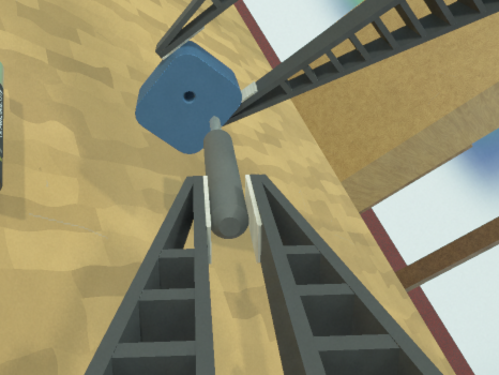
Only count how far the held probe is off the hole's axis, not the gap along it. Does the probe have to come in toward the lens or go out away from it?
in

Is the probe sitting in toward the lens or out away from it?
out

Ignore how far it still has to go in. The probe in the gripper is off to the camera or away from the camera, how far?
Away from the camera, 2.5 mm.

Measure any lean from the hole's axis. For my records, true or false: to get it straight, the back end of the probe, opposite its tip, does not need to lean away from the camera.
False

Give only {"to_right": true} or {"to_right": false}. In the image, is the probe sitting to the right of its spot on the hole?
{"to_right": true}
